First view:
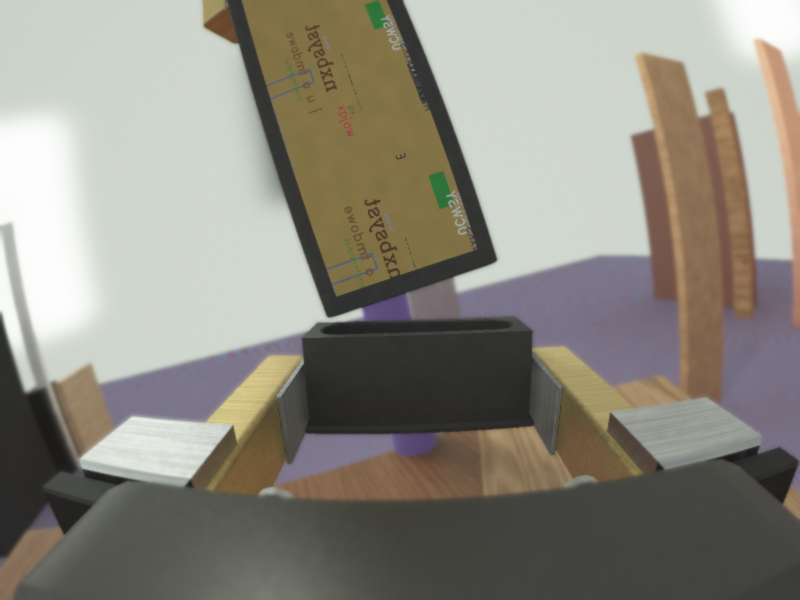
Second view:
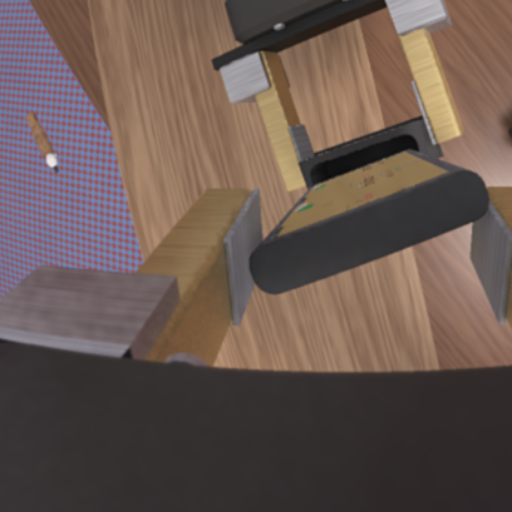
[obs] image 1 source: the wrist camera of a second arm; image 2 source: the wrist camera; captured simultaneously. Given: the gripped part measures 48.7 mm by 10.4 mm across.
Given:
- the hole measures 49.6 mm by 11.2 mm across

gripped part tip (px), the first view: (412,288)
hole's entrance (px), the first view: (416,326)
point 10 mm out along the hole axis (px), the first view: (415,288)
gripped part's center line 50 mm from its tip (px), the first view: (352,114)
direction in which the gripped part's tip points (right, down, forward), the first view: [0.32, 0.94, 0.15]
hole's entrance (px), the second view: (362,162)
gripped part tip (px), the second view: (363,180)
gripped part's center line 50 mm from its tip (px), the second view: (365,194)
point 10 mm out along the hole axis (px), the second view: (356,166)
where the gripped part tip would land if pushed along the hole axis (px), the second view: (369,176)
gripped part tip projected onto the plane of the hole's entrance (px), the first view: (413,321)
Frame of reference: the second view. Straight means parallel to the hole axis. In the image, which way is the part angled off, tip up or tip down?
Tip down
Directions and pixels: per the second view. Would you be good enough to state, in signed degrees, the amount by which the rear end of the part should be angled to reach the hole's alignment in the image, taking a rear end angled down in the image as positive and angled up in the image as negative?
+6°
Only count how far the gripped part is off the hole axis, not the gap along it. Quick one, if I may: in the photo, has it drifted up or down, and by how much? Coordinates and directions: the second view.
Down, 6 mm
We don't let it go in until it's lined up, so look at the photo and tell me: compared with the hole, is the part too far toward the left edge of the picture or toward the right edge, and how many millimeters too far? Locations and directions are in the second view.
Toward the right edge, 3 mm
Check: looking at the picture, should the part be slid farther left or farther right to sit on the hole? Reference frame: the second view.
Farther left
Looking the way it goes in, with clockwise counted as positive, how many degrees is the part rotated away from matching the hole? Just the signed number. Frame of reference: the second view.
-2
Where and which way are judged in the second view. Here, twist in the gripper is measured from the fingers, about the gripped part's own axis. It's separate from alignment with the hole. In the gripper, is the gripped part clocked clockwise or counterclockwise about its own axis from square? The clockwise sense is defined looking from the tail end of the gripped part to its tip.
counterclockwise
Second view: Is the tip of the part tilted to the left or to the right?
The tip is tilted to the left.
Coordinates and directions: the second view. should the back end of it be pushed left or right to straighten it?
left
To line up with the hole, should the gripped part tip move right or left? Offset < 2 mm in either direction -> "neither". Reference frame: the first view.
neither
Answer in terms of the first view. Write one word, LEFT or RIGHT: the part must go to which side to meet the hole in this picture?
RIGHT
